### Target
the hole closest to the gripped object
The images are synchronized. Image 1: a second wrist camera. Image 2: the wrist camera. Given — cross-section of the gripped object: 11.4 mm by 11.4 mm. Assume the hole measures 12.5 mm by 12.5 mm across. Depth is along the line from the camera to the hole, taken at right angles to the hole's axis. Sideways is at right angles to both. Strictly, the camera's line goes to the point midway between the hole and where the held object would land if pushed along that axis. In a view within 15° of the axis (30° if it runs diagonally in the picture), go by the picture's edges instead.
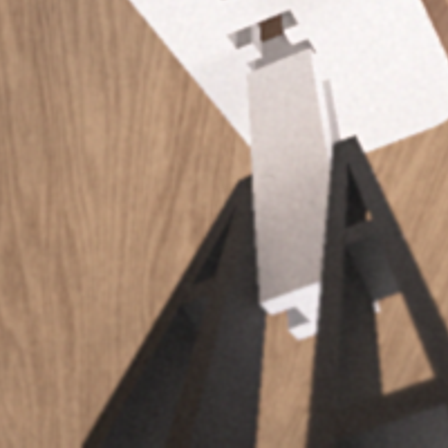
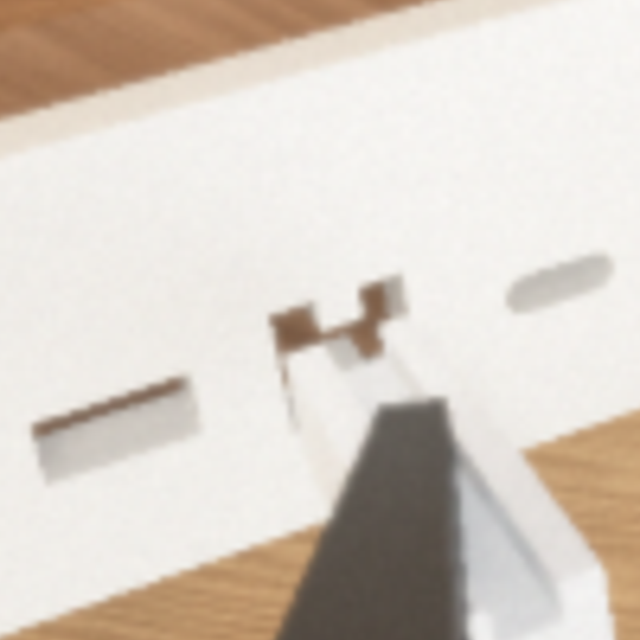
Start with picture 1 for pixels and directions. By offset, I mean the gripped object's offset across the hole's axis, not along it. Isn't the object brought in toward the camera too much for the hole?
Yes

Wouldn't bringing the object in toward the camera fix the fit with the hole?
No

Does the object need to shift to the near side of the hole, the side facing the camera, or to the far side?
far

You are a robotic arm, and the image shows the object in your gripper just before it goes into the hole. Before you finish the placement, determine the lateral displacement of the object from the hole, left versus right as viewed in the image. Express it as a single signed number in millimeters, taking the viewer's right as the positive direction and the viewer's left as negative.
+2.7 mm

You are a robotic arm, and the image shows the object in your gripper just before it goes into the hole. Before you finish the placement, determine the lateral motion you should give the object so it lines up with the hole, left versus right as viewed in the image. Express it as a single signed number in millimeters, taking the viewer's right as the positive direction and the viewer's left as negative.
-2.7 mm
